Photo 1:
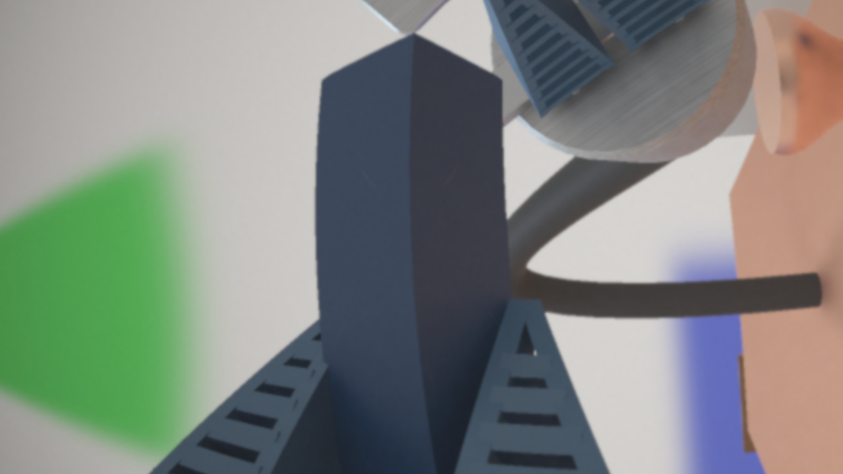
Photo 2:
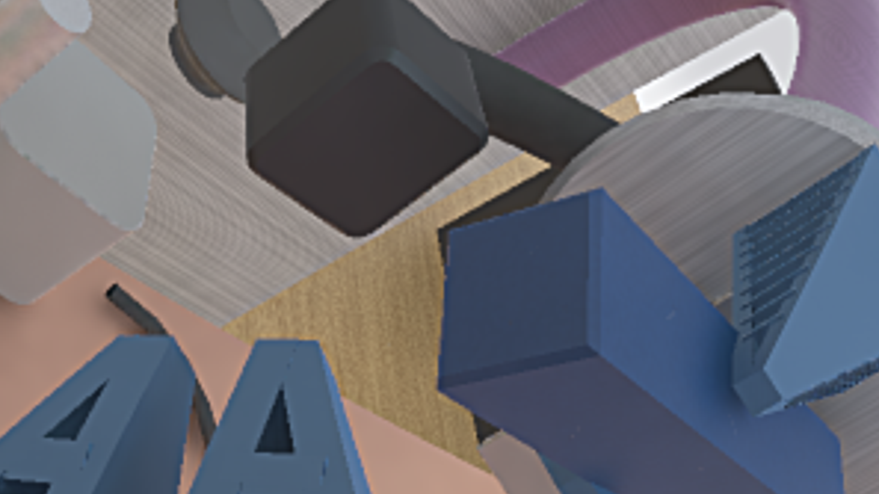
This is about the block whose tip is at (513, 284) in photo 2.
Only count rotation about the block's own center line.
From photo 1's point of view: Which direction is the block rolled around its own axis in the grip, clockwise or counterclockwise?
Counterclockwise
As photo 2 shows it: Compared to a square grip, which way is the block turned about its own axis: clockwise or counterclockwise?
Clockwise
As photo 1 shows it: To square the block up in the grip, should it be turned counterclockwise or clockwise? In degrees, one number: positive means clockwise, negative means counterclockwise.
18
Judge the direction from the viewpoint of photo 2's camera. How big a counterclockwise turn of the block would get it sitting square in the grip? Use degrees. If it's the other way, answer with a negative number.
18
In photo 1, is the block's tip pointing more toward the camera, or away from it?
Away
